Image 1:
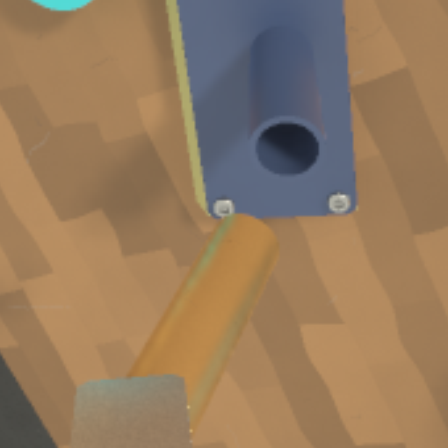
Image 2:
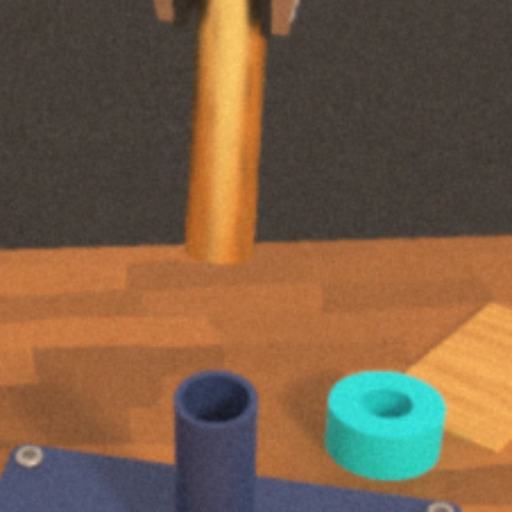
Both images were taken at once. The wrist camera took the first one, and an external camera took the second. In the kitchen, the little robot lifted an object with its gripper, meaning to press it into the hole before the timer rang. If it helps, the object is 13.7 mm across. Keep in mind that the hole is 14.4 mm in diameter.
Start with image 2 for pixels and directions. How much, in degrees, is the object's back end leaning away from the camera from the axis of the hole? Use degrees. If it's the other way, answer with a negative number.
18
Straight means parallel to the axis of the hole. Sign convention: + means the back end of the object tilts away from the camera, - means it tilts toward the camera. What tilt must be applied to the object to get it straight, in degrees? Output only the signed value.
-18
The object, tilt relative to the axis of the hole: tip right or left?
left
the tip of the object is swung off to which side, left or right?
left
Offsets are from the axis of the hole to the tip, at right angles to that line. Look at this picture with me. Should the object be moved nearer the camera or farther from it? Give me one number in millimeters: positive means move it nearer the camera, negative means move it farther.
+9.2 mm
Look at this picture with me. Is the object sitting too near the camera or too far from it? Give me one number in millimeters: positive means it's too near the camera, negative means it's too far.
-9.2 mm
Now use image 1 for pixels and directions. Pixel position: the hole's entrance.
(287, 149)
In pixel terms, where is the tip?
(246, 241)
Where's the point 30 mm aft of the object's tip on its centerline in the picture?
(189, 349)
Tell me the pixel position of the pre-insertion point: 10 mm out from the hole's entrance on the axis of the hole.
(288, 173)
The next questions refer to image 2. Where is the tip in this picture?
(218, 252)
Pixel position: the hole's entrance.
(215, 398)
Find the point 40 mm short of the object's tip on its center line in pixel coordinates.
(230, 53)
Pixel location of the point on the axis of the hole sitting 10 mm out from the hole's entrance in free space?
(216, 363)
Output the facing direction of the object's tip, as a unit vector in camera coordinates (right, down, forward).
[-0.05, 0.91, 0.40]
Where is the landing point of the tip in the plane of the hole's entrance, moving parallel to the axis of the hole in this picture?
(217, 368)
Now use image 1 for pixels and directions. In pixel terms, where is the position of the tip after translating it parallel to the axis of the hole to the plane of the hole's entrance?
(248, 156)
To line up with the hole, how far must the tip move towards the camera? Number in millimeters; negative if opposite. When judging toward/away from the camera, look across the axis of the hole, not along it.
1.9
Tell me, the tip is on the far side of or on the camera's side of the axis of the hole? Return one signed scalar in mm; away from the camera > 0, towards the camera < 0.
1.9
